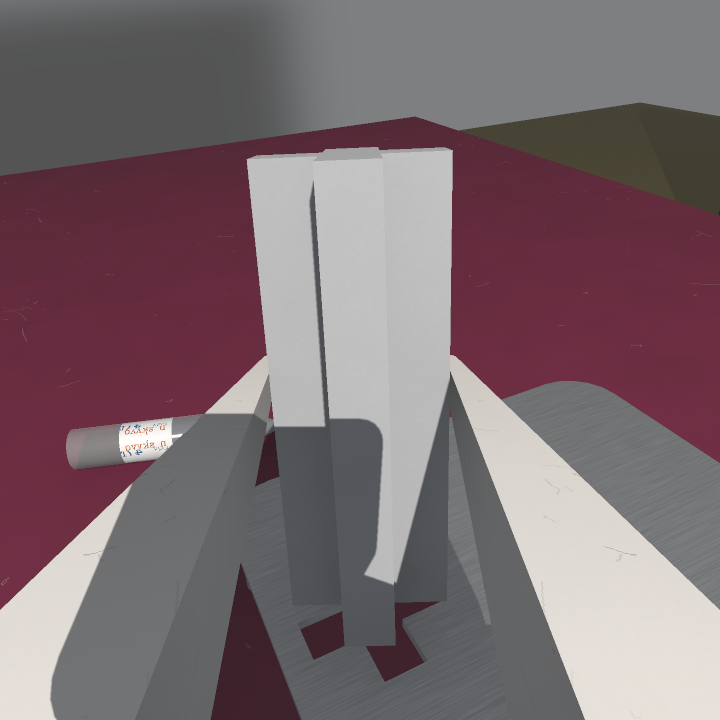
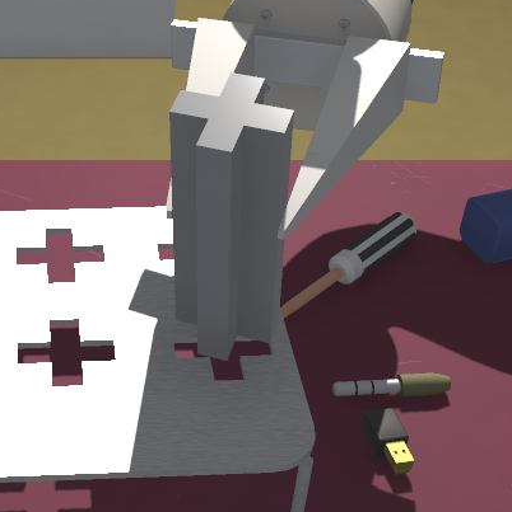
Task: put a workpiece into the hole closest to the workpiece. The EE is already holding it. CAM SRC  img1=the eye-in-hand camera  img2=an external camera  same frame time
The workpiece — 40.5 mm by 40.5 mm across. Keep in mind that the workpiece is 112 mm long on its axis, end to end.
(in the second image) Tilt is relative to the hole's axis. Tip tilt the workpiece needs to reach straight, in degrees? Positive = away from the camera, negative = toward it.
-9.2°
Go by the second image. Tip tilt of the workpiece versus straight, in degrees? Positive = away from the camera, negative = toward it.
+9.2°
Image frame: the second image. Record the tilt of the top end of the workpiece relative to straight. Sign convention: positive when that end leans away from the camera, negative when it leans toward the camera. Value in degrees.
-9.2°
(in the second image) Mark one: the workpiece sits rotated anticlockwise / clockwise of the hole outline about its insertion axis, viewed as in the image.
clockwise
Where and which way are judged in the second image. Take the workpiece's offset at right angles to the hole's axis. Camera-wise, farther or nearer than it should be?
Farther
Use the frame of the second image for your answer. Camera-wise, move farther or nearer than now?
Nearer
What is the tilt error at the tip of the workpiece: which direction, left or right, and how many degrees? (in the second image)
Right, 3.1°
